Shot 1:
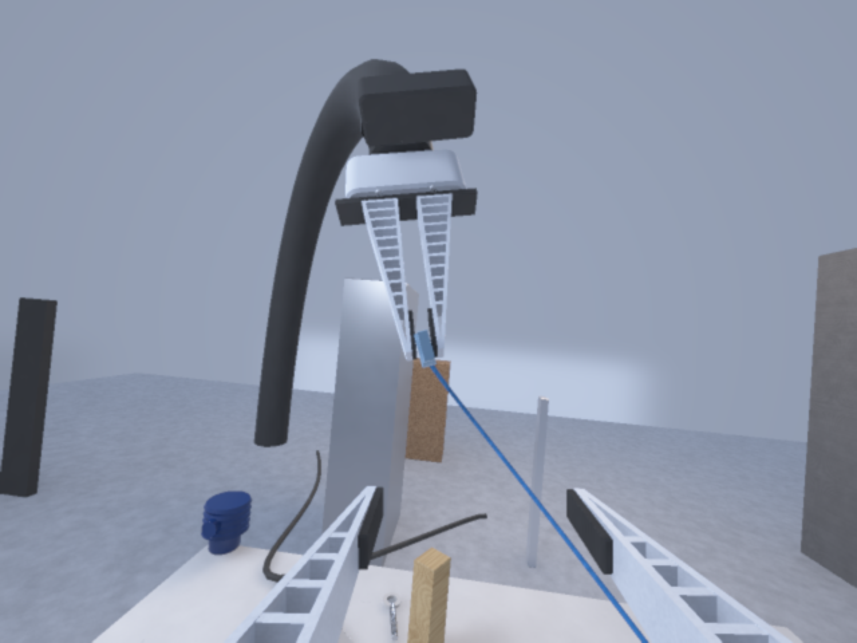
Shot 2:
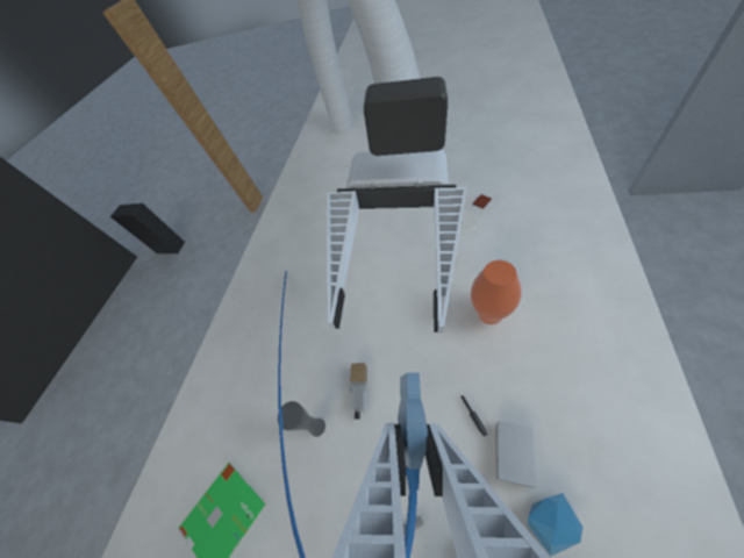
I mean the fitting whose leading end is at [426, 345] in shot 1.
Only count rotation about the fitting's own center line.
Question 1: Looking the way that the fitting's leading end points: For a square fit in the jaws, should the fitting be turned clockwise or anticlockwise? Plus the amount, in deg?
9 degrees anticlockwise
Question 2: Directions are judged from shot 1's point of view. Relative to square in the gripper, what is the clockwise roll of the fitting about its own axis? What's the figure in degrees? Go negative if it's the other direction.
-9
